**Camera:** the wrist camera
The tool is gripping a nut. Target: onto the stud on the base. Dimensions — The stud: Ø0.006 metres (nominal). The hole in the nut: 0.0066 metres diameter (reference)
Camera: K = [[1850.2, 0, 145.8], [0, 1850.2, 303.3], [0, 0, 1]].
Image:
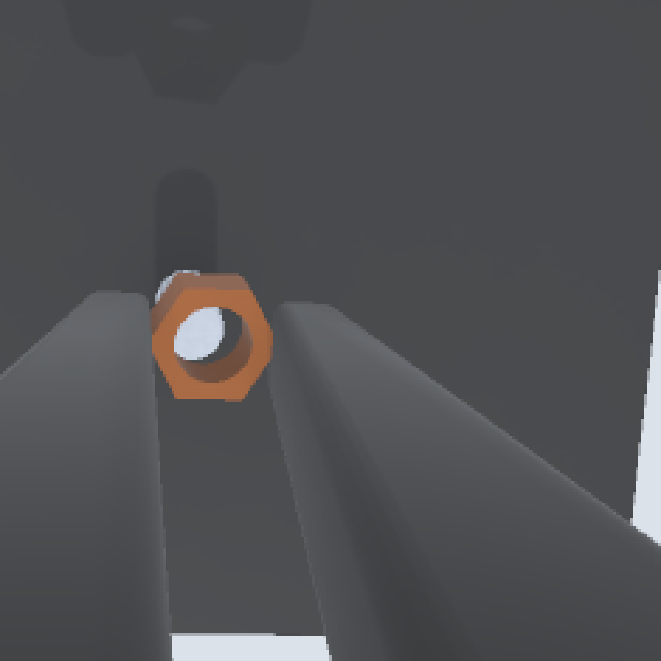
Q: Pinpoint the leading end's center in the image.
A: (204, 327)
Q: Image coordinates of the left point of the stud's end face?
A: (161, 336)
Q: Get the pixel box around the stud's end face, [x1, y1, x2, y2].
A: [161, 300, 223, 360]
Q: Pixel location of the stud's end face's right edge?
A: (223, 323)
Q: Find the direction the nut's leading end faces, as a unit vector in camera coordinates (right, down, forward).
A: [-0.12, -0.27, 0.95]
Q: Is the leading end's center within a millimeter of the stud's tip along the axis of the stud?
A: No
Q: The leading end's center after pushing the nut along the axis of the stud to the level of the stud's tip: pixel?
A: (197, 294)
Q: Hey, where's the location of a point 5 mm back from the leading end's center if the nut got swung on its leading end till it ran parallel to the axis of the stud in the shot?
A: (208, 345)
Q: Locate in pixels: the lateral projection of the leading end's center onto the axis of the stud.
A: (199, 365)
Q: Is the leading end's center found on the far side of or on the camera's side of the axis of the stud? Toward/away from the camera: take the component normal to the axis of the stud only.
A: Camera's side
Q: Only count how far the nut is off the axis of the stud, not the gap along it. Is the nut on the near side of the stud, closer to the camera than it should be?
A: Yes
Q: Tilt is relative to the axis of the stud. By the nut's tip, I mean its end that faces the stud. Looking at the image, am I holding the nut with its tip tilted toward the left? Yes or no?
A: Yes
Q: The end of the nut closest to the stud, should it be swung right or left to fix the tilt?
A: It should be swung right.
